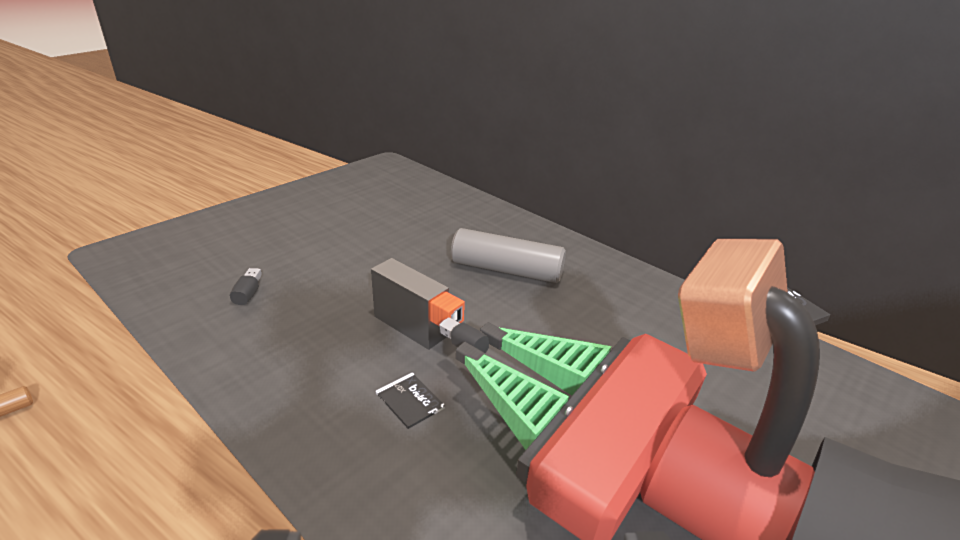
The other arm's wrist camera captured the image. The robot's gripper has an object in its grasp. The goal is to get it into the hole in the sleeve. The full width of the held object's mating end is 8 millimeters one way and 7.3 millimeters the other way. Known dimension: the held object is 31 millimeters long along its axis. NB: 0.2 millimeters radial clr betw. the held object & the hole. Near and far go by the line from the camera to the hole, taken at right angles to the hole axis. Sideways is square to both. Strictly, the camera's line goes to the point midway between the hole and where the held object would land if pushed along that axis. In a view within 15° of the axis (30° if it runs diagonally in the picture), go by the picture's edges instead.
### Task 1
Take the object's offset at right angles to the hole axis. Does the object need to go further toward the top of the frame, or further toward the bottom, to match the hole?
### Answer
Further toward the top
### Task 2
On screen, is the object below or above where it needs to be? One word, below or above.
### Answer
below
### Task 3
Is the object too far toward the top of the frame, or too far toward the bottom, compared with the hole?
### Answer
Too far toward the bottom
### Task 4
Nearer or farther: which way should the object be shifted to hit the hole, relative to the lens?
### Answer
Farther
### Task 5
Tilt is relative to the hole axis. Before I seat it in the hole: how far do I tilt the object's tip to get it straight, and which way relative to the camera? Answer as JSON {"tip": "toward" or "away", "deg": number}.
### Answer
{"tip": "toward", "deg": 11.8}
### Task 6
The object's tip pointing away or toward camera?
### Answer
away
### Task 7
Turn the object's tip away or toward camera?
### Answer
toward
